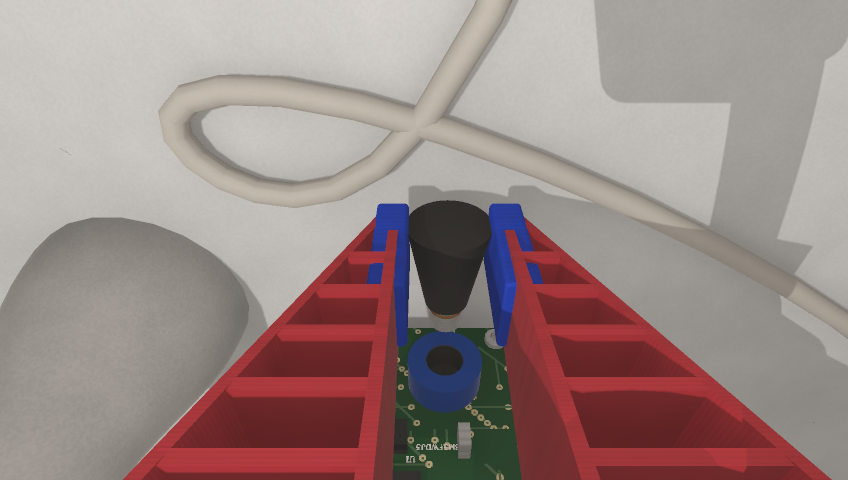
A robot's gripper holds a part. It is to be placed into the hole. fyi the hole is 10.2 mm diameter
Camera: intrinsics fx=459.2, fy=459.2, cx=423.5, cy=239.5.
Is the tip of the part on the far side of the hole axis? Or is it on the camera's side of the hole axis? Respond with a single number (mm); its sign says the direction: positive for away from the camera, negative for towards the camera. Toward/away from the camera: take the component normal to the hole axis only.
7.2
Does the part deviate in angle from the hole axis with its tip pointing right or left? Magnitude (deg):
0°
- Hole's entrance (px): (444, 359)
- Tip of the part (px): (445, 320)
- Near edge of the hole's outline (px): (444, 374)
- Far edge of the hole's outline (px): (445, 345)
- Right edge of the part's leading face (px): (460, 321)
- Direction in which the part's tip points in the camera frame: [0.00, 0.78, 0.62]
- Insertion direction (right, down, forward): [0.00, 0.78, 0.62]
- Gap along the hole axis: 8.4 mm
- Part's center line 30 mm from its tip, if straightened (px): (448, 237)
